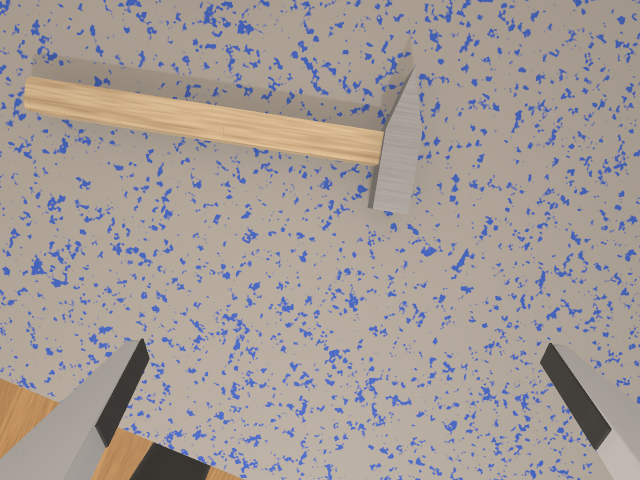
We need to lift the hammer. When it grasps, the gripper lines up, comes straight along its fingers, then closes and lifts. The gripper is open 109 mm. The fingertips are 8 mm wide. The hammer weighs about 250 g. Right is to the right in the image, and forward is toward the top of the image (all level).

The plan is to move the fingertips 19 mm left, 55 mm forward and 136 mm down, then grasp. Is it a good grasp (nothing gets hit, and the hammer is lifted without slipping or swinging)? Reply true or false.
false

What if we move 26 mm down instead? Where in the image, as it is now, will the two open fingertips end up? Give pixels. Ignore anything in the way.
(180, 318) and (498, 321)

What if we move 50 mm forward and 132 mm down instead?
(238, 181) and (418, 184)

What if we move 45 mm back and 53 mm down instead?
(207, 399) and (461, 401)

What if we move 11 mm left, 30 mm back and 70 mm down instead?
(191, 349) and (425, 352)
